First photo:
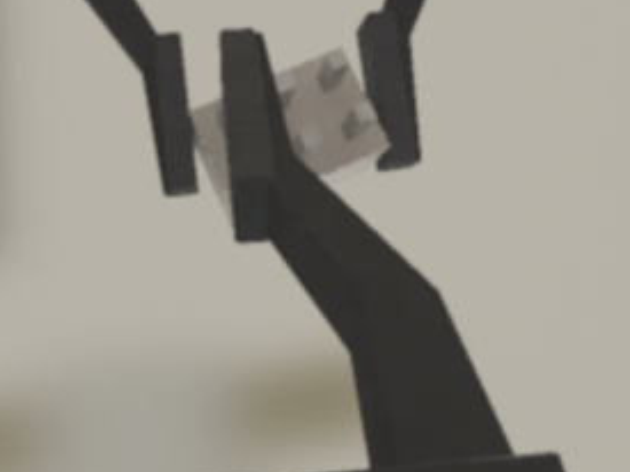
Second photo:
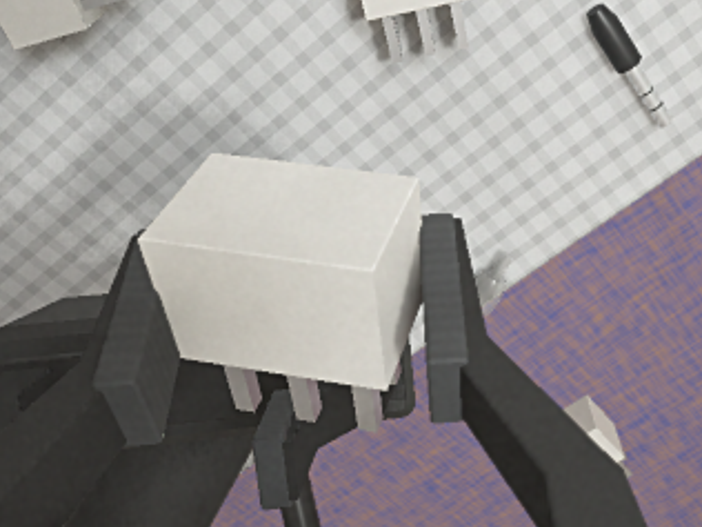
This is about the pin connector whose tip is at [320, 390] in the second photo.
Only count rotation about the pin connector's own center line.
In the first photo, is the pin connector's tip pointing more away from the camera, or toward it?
toward
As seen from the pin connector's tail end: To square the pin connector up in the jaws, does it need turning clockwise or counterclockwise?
counterclockwise
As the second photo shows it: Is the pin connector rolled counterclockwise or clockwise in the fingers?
clockwise
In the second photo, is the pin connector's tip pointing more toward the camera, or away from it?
away
